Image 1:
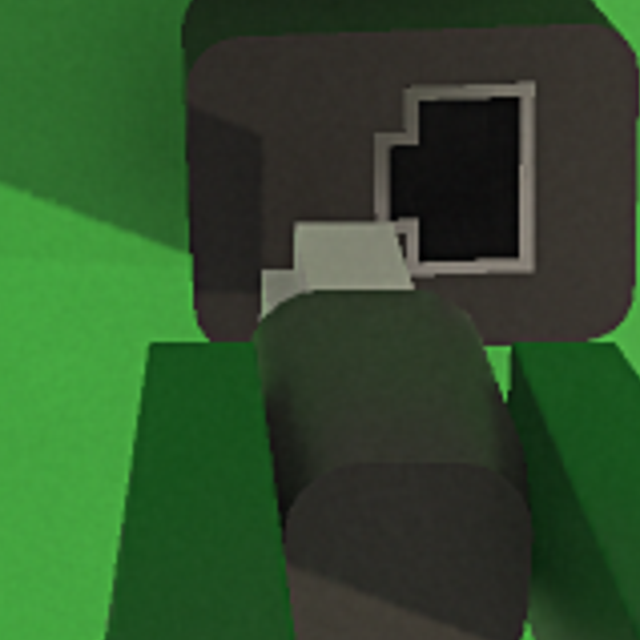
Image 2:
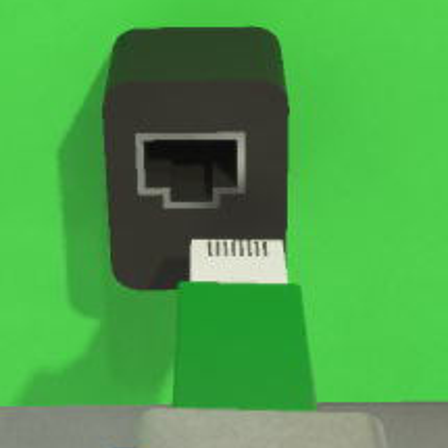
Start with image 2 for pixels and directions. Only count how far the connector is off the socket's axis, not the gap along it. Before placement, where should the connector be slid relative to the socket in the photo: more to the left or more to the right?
It should be slid more to the left.
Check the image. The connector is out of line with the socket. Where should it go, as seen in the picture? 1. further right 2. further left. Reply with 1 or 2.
2
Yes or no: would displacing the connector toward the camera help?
Yes
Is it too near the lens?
No
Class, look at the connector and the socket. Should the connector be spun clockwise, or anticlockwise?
anticlockwise
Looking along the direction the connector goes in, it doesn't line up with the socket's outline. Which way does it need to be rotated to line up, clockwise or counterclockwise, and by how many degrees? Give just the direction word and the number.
counterclockwise 2.4
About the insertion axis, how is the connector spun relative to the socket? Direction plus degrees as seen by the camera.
CW 2.4°
